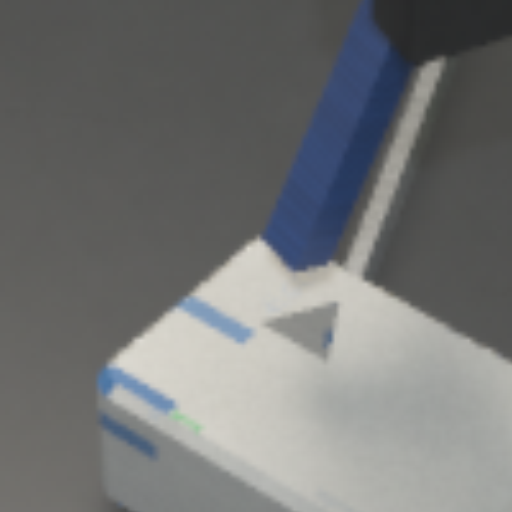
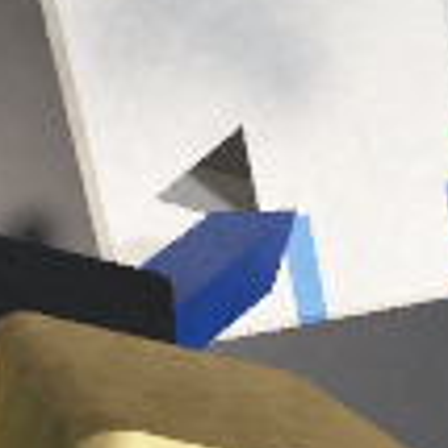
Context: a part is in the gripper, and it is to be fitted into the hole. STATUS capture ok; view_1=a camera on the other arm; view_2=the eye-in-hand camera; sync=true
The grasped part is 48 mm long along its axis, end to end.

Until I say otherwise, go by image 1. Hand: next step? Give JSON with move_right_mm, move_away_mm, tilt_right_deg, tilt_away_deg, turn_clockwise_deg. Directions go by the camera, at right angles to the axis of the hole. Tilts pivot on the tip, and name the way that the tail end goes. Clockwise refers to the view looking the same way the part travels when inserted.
{"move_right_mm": 1.7, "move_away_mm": 2.2, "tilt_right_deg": -20, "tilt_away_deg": -24, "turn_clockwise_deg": -28}
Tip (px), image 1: (293, 261)
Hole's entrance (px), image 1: (308, 328)
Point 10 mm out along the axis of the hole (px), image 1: (311, 258)
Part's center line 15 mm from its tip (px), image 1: (350, 128)
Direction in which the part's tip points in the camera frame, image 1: [-0.35, 0.85, 0.38]
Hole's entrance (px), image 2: (219, 185)
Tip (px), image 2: (262, 236)
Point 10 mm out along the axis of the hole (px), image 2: (223, 234)
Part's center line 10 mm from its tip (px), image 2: (193, 291)
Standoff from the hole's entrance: 12 mm
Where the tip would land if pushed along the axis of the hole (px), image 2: (255, 179)
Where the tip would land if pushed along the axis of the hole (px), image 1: (291, 342)
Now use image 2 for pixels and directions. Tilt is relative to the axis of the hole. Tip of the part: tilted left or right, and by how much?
Right by 31°
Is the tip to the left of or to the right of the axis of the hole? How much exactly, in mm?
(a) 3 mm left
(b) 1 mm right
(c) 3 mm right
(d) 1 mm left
c
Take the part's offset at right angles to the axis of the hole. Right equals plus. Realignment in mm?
-3 mm
